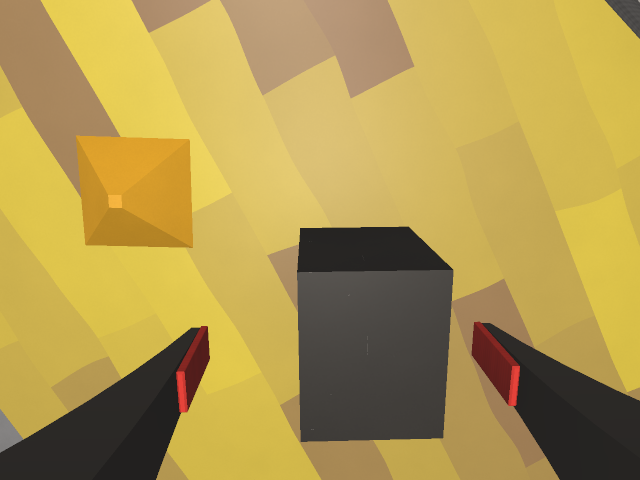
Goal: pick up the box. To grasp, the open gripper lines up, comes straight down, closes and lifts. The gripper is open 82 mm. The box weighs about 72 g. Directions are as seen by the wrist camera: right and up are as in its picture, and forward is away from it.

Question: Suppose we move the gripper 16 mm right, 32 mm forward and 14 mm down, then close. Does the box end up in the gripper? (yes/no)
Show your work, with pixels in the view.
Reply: Open fingertips: [271, 360] and [486, 356]
Their height above the table: 72 mm
Way in: clear.
The fingers overlap it by 3 mm from their tips.
Width at the pads: 55 mm
Once gripped, the pads press on it head-on.
Weight: about 72 g
Center of mass: [362, 319], 2 mm horizontally from the middle of where it's gripped
The pads can hold that.
Answer: yes

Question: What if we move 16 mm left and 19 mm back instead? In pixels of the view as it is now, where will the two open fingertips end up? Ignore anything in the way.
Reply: [134, 358] and [438, 352]

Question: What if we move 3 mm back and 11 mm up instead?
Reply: [206, 307] and [475, 304]

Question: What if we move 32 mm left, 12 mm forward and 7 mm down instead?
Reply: [121, 356] and [365, 352]

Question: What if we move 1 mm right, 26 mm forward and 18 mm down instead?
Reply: [229, 375] and [451, 371]
